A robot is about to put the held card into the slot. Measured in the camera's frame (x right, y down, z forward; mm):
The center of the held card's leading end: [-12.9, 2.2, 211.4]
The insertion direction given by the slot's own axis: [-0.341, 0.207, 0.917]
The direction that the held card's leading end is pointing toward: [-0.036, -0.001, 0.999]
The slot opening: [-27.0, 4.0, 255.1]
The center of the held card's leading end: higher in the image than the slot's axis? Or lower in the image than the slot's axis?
lower
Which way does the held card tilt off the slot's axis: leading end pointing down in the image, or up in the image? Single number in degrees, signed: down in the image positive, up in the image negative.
-13
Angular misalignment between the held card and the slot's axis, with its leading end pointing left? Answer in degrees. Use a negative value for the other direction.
-17
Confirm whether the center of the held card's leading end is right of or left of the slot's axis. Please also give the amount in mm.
1 mm left
